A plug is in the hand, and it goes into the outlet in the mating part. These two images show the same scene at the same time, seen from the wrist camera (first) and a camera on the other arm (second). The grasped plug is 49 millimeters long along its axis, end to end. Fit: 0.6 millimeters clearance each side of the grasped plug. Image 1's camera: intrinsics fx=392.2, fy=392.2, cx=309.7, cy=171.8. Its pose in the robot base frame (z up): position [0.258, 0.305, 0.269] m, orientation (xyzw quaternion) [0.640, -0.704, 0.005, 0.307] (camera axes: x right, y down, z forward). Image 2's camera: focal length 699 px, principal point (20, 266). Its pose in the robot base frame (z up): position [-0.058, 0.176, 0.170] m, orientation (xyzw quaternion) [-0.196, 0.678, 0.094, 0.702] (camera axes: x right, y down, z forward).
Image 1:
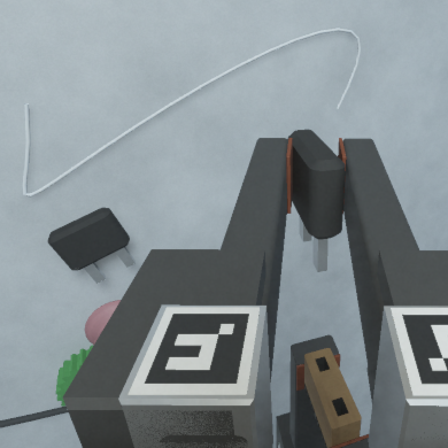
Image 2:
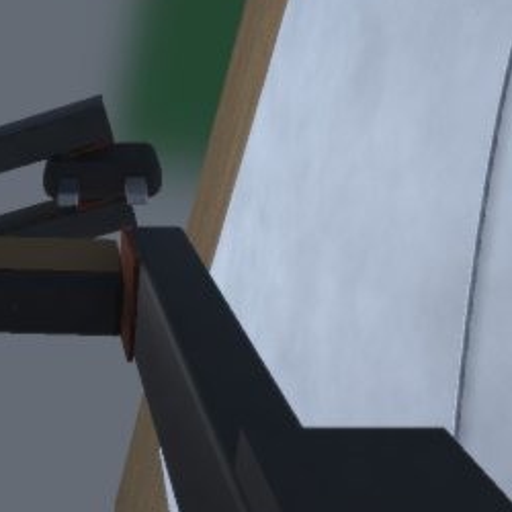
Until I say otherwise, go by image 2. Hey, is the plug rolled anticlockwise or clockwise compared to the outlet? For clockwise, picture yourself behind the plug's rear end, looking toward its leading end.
Clockwise

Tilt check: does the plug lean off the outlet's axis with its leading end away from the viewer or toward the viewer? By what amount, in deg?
1° away

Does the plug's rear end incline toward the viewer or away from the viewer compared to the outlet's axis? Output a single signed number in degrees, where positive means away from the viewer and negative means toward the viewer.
-1

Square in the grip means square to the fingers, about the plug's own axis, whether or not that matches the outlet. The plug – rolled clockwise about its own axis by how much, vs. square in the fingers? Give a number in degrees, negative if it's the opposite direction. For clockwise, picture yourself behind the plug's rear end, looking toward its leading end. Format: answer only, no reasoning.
-16

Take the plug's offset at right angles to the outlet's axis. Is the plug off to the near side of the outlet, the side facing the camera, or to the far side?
far

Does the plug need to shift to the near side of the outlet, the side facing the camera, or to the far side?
near

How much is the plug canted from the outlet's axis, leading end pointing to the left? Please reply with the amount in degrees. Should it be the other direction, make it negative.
2

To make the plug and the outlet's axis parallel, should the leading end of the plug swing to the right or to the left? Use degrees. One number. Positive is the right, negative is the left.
2
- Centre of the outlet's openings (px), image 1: (330, 384)
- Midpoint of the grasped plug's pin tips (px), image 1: (312, 252)
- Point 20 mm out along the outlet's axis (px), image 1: (332, 352)
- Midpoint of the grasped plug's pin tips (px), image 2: (102, 199)
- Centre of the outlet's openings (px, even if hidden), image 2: (36, 263)
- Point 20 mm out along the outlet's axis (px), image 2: (39, 234)
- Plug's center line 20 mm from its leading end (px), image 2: (102, 180)
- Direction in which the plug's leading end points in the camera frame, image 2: [-0.09, 0.41, -0.91]
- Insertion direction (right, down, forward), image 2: [-0.06, 0.40, -0.92]
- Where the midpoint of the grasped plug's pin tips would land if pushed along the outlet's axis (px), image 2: (114, 277)
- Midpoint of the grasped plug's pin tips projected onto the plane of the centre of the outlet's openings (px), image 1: (310, 352)
